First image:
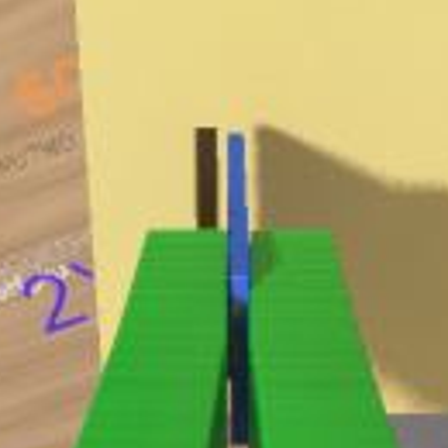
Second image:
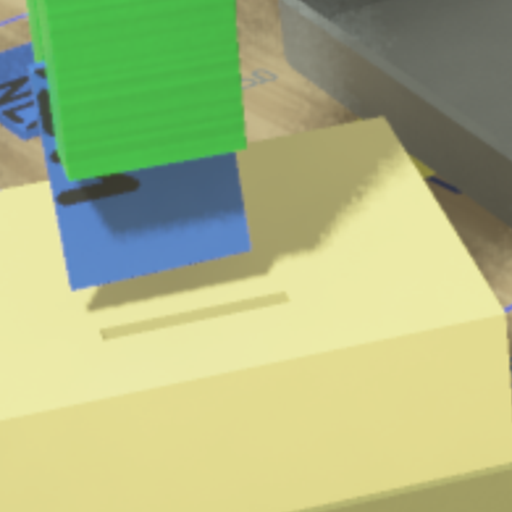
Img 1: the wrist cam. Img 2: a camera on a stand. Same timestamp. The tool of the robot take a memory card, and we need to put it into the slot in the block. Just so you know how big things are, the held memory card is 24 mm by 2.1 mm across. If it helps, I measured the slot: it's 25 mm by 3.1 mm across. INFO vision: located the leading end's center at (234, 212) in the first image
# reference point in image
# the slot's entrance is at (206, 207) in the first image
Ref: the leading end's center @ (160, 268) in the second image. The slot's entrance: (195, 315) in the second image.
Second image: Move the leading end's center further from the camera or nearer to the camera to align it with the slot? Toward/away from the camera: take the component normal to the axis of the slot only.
Nearer

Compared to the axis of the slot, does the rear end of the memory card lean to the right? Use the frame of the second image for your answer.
No

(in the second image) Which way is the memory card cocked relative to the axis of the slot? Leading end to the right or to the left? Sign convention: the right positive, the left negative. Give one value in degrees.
+2

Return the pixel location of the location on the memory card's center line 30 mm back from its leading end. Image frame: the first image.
(239, 354)

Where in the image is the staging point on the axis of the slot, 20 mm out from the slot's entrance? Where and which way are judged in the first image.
(203, 297)

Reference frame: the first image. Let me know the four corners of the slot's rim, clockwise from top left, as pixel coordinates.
(193, 128), (217, 128), (218, 280), (196, 280)

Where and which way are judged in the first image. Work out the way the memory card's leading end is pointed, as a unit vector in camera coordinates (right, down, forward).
[-0.04, -0.53, 0.85]

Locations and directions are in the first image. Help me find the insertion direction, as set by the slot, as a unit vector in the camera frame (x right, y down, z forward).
[-0.02, -0.55, 0.83]

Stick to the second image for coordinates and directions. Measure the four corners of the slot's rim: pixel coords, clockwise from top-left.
(99, 329), (285, 291), (291, 301), (103, 340)

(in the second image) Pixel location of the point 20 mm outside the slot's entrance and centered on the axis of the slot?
(177, 181)

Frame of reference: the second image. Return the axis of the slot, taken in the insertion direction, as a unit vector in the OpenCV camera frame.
[0.05, 0.89, 0.46]

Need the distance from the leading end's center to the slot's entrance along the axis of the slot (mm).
5.9 mm

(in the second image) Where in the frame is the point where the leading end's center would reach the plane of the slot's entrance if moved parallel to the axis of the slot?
(166, 306)

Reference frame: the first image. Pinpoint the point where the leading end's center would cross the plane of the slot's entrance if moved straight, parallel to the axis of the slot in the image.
(234, 188)

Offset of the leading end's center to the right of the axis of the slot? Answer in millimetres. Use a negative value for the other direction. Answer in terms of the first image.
+3.8

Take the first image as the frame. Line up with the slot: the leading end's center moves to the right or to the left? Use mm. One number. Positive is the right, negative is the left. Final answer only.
-3.8
